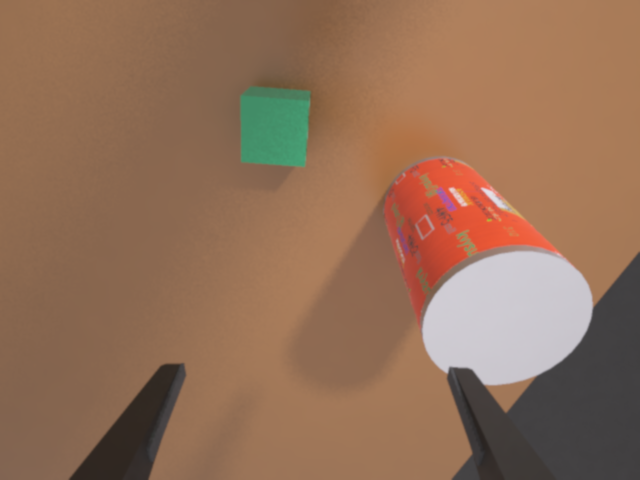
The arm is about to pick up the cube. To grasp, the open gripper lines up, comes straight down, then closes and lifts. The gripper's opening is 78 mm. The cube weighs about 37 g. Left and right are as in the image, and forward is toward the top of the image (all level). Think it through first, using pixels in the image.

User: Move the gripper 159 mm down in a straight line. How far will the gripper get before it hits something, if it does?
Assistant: Path of the gripper's tip: (316, 370) to (319, 186)
Height above the table: 163 mm to 4 mm
After 42 mm, a finger hits the can at (433, 298).
Answer: About 42 mm
